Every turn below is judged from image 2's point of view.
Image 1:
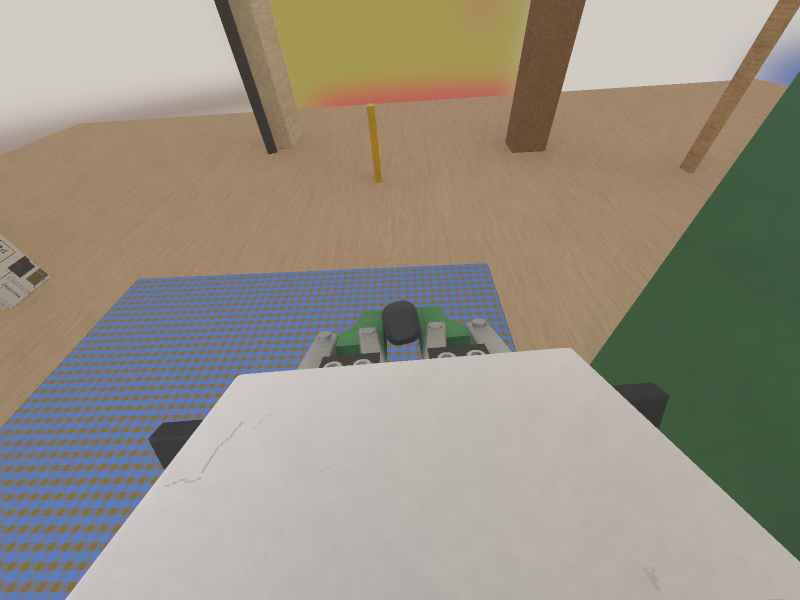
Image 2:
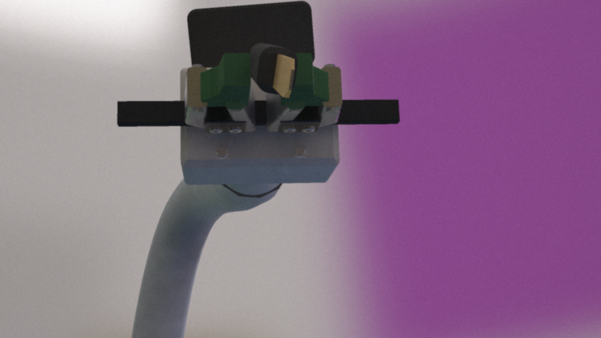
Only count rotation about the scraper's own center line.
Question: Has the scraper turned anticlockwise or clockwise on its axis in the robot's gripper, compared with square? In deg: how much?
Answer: Clockwise, 8°
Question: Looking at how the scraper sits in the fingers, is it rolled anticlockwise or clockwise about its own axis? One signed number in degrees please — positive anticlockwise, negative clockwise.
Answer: -8
